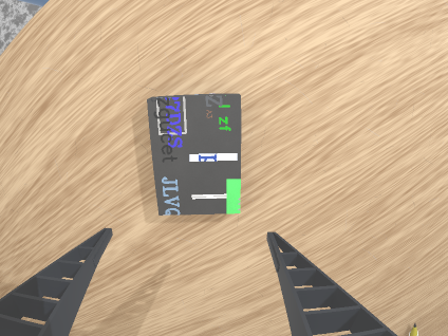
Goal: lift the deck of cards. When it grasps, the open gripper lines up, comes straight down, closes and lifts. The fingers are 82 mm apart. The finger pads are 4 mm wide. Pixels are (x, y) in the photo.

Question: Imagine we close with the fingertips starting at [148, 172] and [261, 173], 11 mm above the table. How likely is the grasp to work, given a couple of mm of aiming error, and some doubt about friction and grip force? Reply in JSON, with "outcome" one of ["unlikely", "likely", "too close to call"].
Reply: {"outcome": "likely"}
